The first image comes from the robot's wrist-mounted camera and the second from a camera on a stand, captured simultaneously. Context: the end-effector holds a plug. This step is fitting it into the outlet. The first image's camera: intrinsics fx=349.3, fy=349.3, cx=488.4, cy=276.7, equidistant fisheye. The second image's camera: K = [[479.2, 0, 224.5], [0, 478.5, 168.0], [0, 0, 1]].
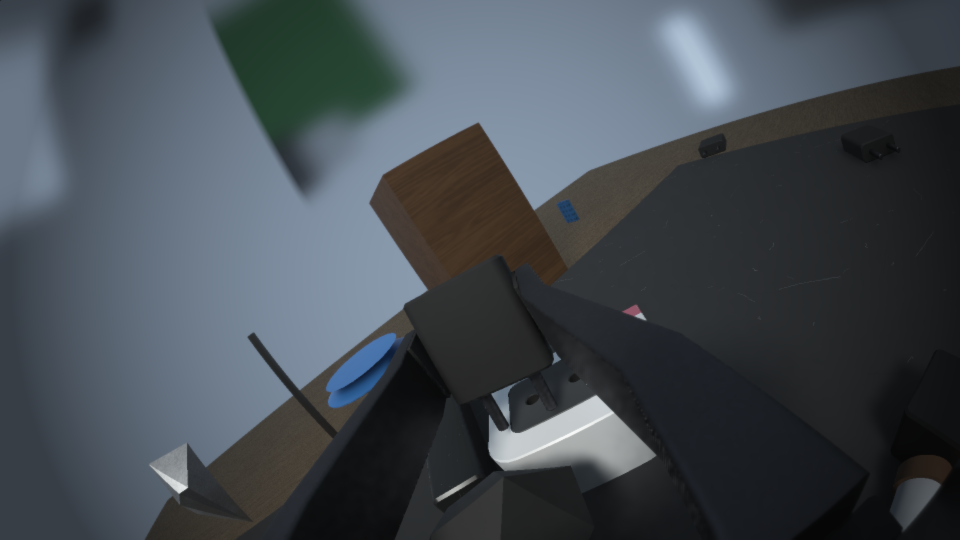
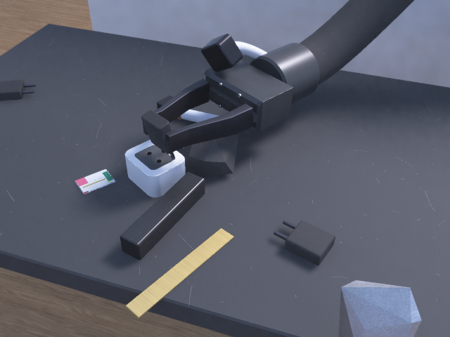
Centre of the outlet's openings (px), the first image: [553, 388]
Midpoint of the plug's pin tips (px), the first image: [528, 418]
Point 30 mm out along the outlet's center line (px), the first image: [514, 329]
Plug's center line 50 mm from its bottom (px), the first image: [460, 295]
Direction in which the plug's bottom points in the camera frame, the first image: [0.47, 0.88, 0.03]
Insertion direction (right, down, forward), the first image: [0.53, 0.81, 0.24]
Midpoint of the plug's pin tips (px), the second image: [168, 155]
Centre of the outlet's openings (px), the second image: [153, 157]
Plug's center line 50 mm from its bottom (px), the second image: [156, 123]
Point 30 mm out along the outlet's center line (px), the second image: [151, 136]
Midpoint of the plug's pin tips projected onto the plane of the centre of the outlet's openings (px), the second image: [169, 157]
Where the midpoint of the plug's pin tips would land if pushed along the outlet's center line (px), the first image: [531, 422]
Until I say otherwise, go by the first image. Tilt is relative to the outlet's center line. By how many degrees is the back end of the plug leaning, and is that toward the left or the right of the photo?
6°, toward the right.
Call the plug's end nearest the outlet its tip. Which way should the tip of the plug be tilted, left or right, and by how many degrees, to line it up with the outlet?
Right, 6 degrees
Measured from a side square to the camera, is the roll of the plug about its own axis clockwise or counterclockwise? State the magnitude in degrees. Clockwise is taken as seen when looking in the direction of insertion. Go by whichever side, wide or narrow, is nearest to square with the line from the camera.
Clockwise, 14°
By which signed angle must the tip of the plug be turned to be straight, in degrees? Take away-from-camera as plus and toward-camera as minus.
+12°
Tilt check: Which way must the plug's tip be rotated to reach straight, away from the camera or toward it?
The tip must be rotated 12° away from the camera.
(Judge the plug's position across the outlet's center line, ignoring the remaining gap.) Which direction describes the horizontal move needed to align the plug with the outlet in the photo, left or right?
Right
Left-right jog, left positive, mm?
-14.2 mm
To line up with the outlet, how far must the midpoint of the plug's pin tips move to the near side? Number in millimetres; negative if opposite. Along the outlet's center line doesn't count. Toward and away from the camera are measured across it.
-10.1
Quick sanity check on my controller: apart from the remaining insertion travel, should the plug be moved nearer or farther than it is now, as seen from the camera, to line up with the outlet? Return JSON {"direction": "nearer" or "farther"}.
{"direction": "farther"}
